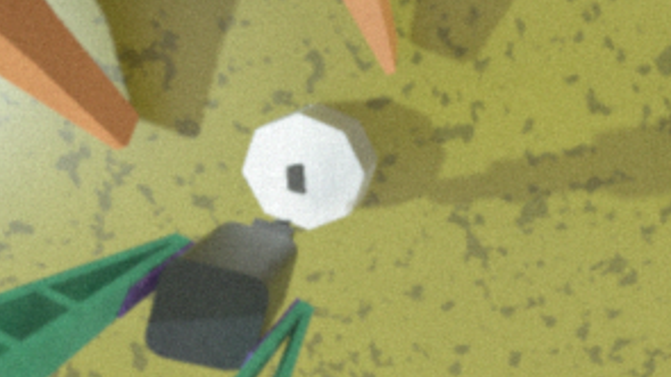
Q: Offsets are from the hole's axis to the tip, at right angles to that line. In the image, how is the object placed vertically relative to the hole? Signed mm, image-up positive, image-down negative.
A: -10 mm
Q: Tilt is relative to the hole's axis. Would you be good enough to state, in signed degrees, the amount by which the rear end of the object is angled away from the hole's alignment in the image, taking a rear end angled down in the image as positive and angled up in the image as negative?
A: -7°
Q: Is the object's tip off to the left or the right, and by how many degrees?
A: The left, 10°
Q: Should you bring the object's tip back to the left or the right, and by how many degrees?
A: The right, 10°
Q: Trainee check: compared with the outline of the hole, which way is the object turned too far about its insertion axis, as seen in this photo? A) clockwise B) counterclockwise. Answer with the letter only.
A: A
